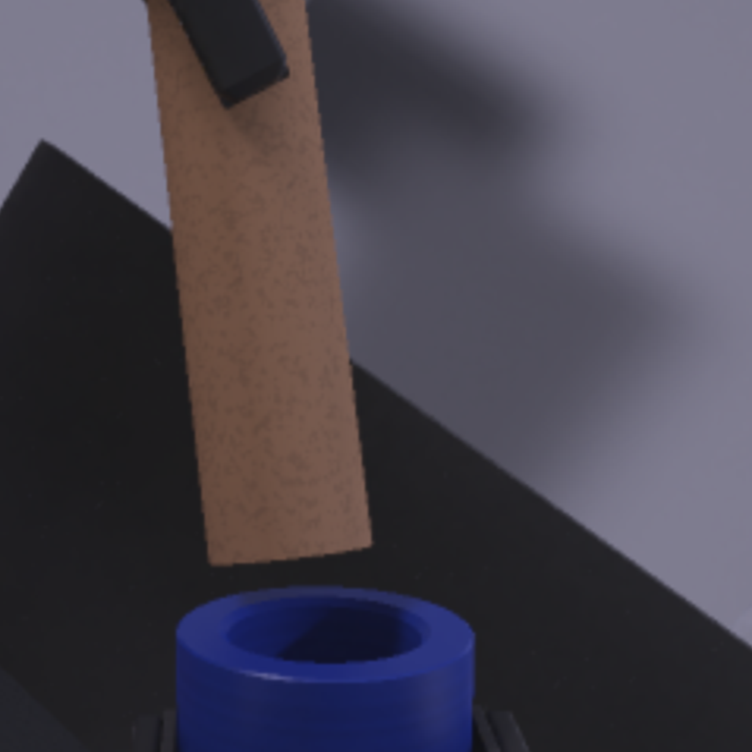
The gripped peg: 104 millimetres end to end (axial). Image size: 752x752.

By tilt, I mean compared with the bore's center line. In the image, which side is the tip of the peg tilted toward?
Right

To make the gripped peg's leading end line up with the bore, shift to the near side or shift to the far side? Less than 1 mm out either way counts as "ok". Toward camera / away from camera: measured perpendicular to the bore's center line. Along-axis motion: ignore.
Near side

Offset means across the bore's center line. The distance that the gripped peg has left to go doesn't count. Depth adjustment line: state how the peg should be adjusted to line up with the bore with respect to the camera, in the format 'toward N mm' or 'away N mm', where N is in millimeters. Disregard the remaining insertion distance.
toward 11.0 mm

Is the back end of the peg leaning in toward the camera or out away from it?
away

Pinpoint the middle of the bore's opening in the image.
(323, 626)

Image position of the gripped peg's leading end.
(290, 553)

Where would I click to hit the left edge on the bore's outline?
(226, 625)

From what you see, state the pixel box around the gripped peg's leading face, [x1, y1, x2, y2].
[209, 543, 372, 564]

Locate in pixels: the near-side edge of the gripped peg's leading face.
(287, 559)

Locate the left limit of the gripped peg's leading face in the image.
(209, 562)

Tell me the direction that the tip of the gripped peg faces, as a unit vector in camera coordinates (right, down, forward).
[0.12, 0.99, -0.07]

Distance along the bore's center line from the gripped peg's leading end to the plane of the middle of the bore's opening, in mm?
9.1 mm

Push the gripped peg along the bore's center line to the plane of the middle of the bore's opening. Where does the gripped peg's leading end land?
(290, 605)

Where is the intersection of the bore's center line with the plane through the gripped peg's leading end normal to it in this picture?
(324, 570)
